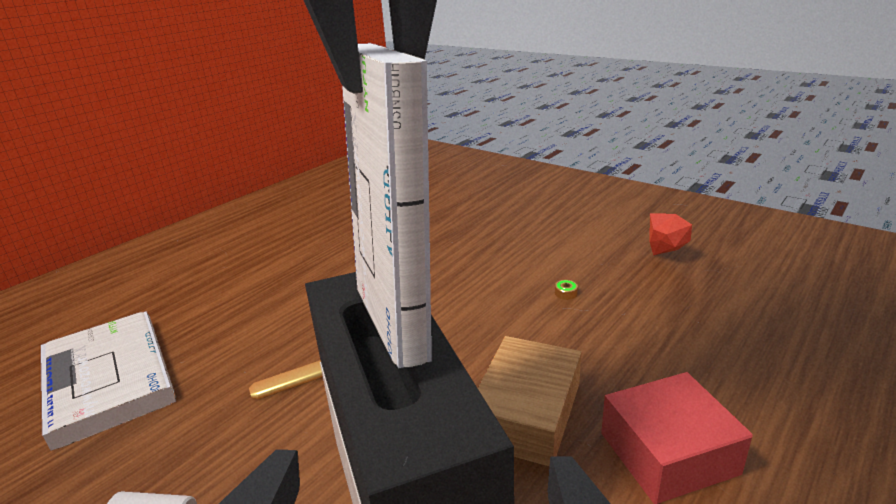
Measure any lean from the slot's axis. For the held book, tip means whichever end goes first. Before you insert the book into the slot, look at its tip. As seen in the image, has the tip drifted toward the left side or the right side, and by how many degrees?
The left side, 4 degrees
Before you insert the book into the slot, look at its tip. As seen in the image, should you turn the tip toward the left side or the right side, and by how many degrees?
The right side, 4 degrees
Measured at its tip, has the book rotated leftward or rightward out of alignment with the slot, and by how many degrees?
Leftward, 4°
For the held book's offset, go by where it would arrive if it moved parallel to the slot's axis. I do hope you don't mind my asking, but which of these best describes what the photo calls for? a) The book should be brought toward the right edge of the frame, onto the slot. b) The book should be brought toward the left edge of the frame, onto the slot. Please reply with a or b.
b
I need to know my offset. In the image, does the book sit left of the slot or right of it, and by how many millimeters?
Right of it, 7.2 mm
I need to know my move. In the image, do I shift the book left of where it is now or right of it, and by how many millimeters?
Left of it, 7.2 mm
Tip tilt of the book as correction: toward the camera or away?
As correction, the tip should be tilted 4° away from the camera.
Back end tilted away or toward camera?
away
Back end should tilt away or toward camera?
toward
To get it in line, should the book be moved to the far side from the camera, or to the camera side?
To the camera side, 8.7 mm.
